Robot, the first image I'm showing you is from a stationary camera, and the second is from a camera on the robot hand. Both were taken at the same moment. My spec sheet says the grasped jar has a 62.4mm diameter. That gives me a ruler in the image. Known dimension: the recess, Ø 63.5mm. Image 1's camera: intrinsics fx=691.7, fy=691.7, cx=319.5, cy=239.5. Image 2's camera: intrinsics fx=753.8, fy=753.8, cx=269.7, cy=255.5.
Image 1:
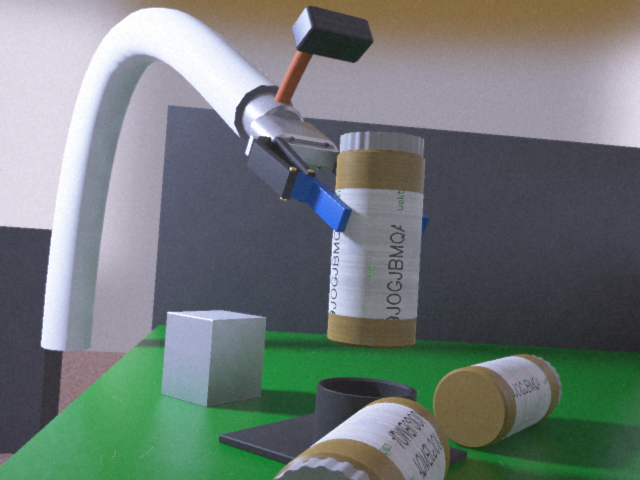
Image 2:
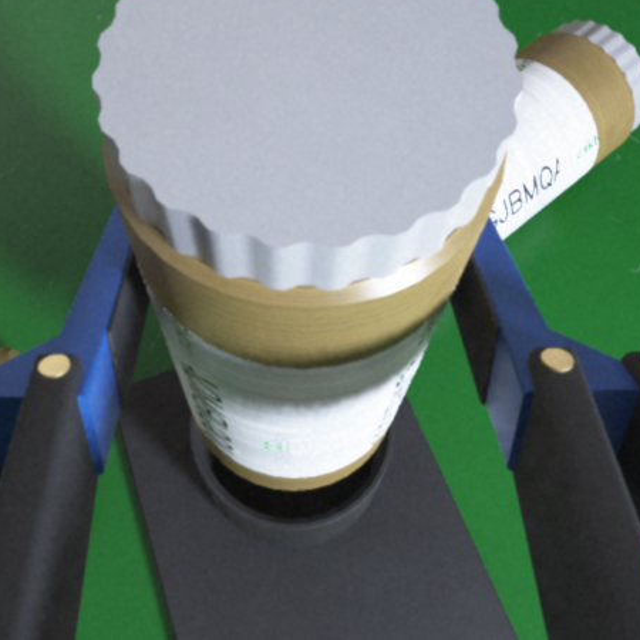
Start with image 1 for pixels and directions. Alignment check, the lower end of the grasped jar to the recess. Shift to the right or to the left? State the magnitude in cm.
left, 0.07 cm
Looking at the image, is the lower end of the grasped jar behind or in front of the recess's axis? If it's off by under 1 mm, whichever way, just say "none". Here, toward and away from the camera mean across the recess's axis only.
in front
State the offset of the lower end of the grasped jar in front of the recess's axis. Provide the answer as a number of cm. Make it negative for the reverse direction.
0.15
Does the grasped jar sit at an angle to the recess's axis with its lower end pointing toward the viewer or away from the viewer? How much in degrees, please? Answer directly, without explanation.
away, 1°
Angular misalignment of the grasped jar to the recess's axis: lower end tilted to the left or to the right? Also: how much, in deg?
right, 1°
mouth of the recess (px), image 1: (366, 386)
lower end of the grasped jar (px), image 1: (370, 342)
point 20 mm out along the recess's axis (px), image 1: (368, 358)
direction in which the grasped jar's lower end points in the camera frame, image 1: [-0.06, 1.00, -0.01]
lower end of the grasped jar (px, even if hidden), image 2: (292, 387)
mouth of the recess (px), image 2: (291, 421)
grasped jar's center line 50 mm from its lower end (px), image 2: (294, 325)
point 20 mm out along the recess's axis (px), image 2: (291, 404)
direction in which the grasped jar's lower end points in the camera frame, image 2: [0.01, 0.47, 0.88]
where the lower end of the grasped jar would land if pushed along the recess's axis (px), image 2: (292, 416)
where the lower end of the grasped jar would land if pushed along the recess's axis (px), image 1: (367, 387)
